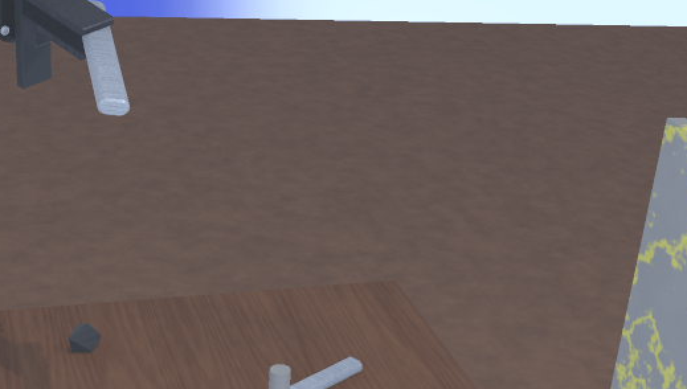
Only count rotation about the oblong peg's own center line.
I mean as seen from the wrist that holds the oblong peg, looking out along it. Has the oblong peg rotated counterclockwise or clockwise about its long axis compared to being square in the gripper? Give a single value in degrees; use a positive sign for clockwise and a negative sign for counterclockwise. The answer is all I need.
-8

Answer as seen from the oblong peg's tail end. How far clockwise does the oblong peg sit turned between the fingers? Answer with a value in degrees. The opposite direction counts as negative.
-8

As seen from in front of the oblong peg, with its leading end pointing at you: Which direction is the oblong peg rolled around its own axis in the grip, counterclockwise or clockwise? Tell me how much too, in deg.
clockwise, 8 deg
